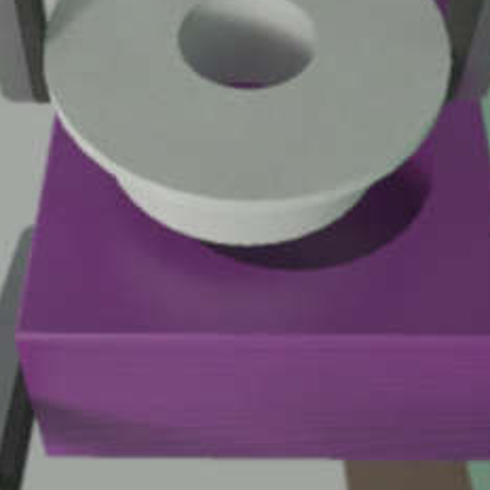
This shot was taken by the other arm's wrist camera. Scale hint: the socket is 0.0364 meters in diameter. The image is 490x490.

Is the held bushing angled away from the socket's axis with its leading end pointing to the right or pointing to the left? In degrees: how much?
left, 2.2°
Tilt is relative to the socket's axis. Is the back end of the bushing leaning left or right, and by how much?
Right, 2.2°
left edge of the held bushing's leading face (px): (106, 125)
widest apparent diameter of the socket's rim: 284 px
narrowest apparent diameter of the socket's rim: 214 px
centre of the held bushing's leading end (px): (244, 129)
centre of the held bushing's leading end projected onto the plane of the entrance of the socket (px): (244, 154)
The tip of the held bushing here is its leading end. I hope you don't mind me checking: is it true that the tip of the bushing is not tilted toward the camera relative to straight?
Yes
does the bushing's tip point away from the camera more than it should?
yes
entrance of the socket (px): (292, 153)
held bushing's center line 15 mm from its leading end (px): (247, 46)
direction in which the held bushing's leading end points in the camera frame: [-0.02, 0.71, 0.71]
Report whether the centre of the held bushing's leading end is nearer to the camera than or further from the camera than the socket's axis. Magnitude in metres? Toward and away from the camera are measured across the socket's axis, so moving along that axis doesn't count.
nearer, 0.0002 m
